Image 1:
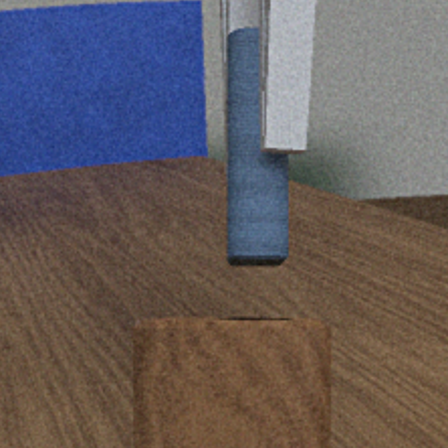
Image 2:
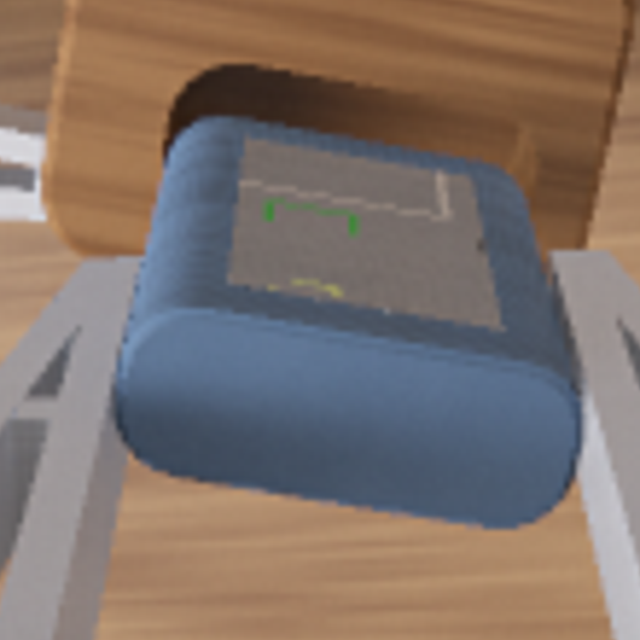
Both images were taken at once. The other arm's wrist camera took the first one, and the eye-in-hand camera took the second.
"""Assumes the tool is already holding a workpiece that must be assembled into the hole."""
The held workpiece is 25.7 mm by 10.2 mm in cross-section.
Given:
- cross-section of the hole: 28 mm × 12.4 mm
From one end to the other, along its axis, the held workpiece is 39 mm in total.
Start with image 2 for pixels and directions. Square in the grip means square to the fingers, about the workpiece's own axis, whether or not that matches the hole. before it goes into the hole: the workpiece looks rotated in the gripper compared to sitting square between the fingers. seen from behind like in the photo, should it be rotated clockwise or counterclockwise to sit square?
counterclockwise
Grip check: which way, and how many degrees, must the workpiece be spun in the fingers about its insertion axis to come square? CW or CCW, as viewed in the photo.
CCW 11°
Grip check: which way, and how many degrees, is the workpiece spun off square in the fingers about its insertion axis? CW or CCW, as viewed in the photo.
CW 11°
